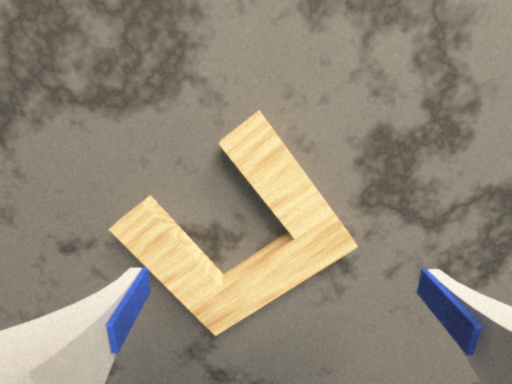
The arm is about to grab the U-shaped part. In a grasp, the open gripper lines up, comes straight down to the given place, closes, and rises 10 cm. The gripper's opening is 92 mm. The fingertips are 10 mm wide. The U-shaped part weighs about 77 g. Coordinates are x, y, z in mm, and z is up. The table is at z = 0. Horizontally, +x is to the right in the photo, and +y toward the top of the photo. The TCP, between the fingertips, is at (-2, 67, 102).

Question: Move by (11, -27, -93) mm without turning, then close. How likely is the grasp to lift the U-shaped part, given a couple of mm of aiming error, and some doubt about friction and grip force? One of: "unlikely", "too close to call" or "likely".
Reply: too close to call

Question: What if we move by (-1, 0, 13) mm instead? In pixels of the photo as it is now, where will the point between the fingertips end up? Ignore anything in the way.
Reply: (286, 304)

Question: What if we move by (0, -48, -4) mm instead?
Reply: (279, 373)

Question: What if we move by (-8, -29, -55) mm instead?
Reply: (258, 264)

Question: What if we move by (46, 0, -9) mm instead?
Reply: (406, 265)

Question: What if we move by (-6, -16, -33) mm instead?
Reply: (263, 266)

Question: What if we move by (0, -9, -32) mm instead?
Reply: (277, 254)

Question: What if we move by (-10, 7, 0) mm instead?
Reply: (256, 261)

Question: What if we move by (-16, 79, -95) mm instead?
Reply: (245, 58)
